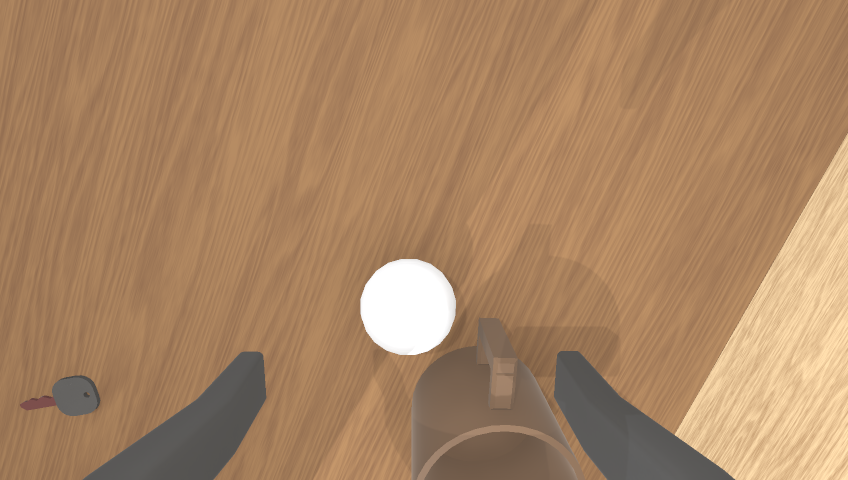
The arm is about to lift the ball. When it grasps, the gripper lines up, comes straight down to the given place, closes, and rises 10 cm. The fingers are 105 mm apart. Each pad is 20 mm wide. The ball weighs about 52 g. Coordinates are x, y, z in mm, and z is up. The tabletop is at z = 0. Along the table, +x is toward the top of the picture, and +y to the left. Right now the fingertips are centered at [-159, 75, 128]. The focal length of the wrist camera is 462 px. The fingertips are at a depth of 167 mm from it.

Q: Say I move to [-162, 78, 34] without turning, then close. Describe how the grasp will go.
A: It's held firmly, and lifts cleanly.

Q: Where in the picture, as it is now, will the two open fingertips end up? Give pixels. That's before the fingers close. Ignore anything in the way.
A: [312, 298] and [499, 298]
